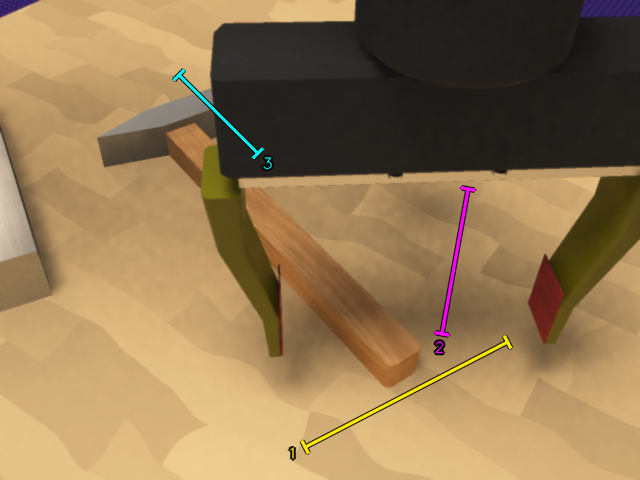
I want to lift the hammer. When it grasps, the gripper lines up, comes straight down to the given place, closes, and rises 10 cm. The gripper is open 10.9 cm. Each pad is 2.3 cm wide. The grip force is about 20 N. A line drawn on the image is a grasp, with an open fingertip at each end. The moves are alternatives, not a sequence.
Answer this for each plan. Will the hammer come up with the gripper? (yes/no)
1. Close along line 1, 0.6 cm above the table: no
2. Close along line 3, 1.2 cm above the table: yes
